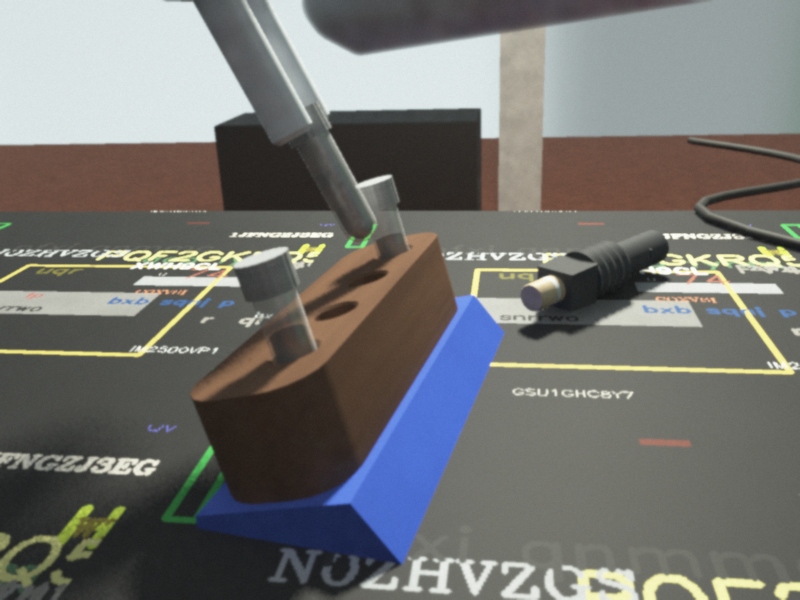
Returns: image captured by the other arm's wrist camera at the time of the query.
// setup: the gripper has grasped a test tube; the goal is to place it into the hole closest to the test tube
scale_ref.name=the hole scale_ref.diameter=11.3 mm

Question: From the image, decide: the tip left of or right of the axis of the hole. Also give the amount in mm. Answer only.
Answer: right, 3.4 mm
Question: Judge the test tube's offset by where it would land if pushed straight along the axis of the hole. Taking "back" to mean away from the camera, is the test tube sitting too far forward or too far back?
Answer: too far back
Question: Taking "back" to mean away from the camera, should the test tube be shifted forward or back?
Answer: forward
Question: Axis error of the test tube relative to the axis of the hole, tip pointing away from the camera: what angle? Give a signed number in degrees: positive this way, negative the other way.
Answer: -2
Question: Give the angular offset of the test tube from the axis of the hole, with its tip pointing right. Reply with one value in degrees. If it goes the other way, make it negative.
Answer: 11
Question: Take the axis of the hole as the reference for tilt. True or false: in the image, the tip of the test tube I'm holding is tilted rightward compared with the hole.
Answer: True
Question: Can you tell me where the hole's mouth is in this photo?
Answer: (367, 278)
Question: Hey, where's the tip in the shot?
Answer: (367, 239)
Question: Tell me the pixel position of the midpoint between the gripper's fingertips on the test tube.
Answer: (304, 132)
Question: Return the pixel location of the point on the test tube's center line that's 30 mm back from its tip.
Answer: (315, 144)
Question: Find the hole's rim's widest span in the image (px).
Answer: 40 px
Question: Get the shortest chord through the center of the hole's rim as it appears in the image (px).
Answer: 10 px
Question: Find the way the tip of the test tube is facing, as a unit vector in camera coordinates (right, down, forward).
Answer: [0.47, 0.85, 0.24]
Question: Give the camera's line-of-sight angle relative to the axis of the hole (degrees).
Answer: 76°
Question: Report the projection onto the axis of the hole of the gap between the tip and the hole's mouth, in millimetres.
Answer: 9.1 mm
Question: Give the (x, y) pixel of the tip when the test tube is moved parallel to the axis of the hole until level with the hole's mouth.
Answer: (376, 269)
